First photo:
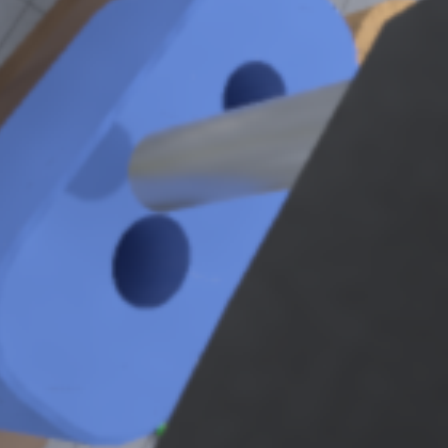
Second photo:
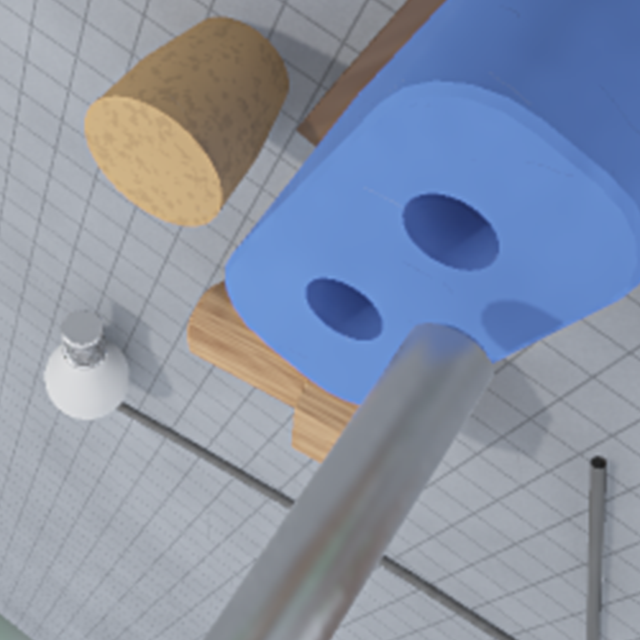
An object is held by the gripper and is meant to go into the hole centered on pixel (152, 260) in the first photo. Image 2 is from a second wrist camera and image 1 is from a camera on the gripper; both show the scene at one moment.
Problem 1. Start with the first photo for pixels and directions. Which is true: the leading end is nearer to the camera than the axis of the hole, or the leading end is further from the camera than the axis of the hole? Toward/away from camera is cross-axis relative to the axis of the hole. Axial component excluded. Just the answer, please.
nearer

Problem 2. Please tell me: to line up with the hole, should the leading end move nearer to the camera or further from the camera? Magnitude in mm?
3 mm further

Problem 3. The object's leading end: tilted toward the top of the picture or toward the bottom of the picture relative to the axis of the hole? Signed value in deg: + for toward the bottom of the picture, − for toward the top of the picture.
3

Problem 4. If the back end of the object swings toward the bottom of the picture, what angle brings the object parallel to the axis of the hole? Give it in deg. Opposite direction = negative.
3

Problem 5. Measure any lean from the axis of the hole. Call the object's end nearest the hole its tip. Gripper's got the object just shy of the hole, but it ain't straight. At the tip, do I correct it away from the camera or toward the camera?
Away

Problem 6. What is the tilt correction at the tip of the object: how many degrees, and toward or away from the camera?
2° away from the camera

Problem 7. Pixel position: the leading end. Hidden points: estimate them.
(160, 170)

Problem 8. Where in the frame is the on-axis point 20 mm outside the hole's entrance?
(236, 257)

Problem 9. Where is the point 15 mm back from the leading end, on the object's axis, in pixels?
(226, 155)

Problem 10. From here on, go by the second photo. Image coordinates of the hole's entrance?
(449, 232)

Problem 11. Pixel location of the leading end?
(454, 348)

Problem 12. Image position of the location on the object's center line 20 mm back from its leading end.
(367, 483)

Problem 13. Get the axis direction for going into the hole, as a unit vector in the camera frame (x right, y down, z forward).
[0.57, -0.68, 0.45]

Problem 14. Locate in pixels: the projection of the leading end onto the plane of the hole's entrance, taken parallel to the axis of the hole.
(481, 306)

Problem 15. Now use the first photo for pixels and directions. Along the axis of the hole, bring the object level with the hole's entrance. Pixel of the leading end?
(133, 174)
